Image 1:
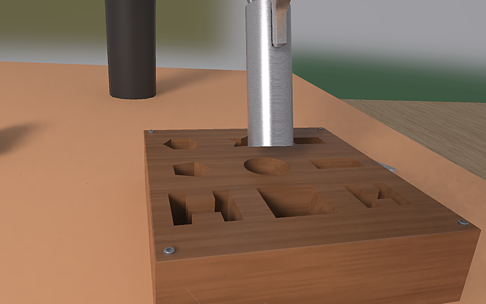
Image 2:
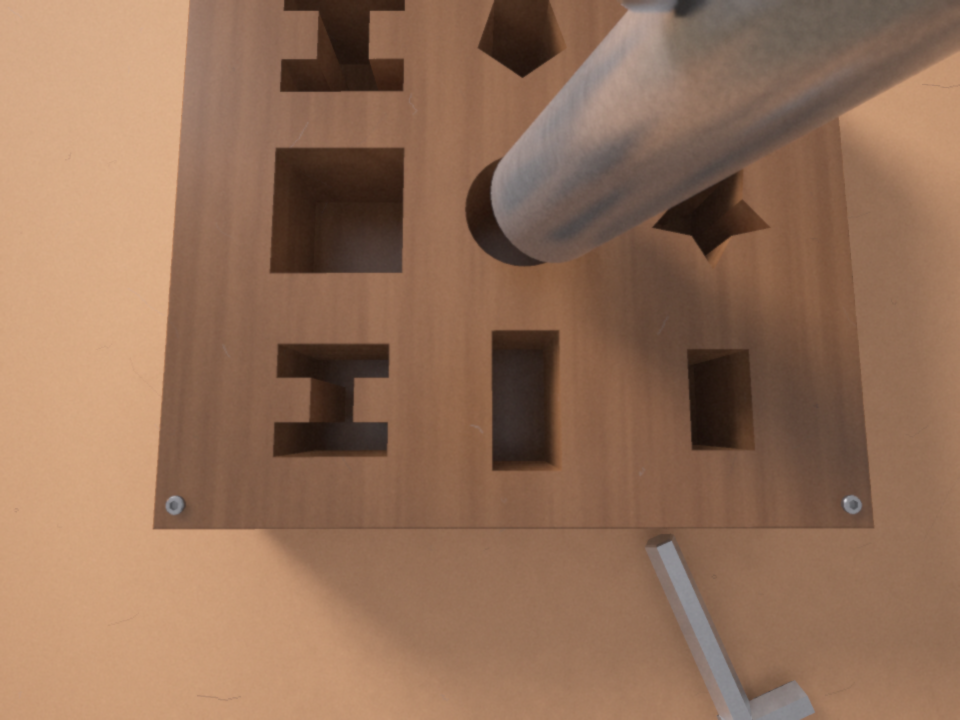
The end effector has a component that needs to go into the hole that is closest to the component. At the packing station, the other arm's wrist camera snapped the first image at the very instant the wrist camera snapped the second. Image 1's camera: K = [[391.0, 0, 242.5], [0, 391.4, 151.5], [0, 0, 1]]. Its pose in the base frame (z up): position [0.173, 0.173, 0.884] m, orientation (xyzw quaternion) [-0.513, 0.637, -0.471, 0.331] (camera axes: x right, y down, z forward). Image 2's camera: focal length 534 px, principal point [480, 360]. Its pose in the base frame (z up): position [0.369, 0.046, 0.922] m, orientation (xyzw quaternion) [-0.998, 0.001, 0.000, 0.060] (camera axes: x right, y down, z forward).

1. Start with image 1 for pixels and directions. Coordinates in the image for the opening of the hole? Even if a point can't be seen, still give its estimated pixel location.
[267, 166]
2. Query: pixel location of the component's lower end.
[270, 146]
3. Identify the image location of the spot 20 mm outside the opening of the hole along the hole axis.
[270, 134]
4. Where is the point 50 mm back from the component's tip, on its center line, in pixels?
[269, 64]
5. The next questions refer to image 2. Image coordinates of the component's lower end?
[549, 202]
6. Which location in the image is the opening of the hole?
[524, 209]
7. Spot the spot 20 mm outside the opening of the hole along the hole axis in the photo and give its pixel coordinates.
[532, 170]
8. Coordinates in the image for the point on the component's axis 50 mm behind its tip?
[722, 62]
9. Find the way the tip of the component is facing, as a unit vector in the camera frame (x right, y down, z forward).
[-0.35, 0.10, 0.93]
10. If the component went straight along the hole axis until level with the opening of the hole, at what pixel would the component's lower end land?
[543, 220]
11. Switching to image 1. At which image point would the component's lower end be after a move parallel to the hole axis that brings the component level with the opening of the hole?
[269, 163]
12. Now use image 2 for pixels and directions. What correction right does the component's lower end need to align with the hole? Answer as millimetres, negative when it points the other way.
-5.2
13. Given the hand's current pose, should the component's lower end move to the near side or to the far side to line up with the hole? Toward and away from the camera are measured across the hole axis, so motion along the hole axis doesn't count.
Far side
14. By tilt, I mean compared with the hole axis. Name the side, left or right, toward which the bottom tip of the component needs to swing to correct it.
right
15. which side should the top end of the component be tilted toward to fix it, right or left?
left
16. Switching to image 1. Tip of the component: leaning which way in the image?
Right
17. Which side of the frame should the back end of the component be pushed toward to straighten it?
Right
